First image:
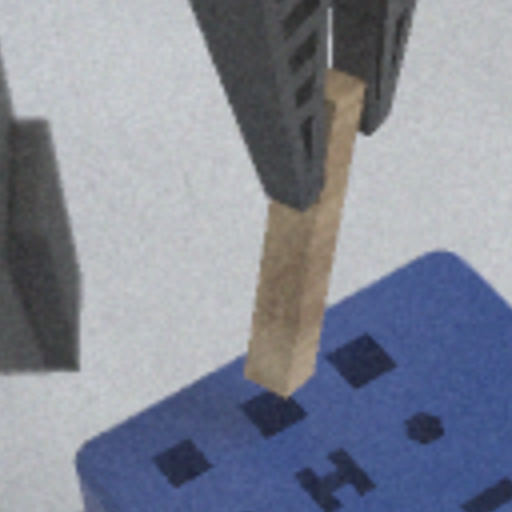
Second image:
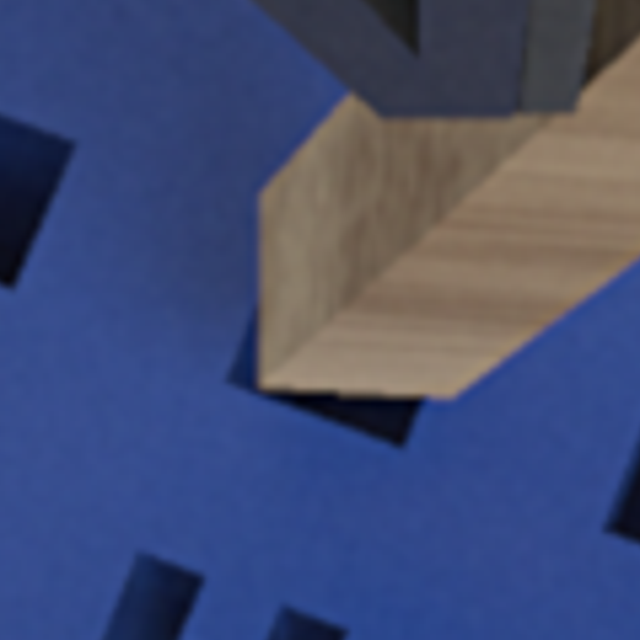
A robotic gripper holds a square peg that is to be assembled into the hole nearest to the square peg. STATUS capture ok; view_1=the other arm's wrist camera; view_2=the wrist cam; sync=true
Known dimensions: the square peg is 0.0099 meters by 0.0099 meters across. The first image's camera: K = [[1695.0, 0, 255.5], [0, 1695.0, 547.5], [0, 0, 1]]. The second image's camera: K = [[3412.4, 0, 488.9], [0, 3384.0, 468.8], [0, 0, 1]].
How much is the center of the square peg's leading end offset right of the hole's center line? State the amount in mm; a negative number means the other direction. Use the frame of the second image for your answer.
0.6

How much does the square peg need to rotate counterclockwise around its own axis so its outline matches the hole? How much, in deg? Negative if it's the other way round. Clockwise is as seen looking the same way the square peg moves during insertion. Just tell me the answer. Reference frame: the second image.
-21.7

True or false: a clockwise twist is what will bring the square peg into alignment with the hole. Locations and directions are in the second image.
True

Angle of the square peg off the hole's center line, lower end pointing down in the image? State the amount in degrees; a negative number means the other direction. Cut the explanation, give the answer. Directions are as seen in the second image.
0.6

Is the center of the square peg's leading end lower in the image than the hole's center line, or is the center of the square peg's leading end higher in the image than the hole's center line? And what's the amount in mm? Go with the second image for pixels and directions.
1.2 mm lower
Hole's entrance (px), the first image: [273, 411]
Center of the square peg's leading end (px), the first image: [278, 375]
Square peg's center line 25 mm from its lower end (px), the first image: [295, 269]
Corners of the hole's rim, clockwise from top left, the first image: [237, 406], [279, 382], [308, 415], [266, 439]
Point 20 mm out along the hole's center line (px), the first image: [270, 347]
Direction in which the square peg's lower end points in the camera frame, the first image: [-0.12, 0.73, 0.68]
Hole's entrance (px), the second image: [349, 329]
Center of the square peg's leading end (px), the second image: [355, 296]
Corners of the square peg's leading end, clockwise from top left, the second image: [259, 194], [448, 209], [451, 397], [260, 386]
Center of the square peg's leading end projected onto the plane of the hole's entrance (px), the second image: [359, 350]
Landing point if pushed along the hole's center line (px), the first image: [279, 411]

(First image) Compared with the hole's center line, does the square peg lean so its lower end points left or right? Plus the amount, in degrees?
9.4° left
